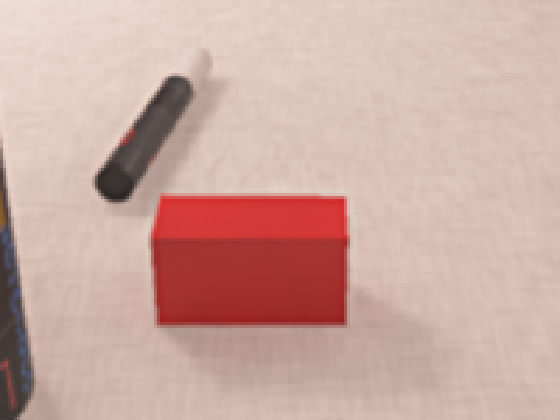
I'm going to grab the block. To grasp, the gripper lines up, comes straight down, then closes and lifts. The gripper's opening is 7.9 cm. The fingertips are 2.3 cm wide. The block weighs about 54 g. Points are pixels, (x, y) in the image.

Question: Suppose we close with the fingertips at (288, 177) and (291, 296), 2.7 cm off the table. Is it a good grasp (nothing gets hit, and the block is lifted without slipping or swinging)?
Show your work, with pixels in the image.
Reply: Way in: clear.
The fingers overlap it by 0.5 cm from their tips.
Width at the pads: 2.9 cm
Once gripped, the pads press on it head-on.
Weight: about 54 g
Center of mass: (252, 259), 1.2 cm horizontally from the middle of where it's gripped
The pads can hold that.
Answer: Yes
